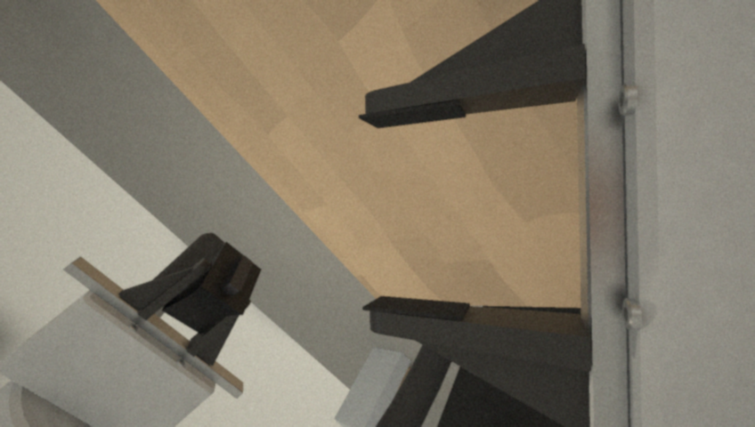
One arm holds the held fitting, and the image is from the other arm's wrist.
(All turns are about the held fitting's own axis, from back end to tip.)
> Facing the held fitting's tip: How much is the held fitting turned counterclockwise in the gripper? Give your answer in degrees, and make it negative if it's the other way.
7
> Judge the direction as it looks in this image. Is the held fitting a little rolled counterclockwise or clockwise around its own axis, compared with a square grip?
counterclockwise
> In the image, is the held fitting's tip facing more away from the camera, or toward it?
toward
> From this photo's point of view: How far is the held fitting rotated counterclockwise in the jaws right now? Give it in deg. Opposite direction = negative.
7
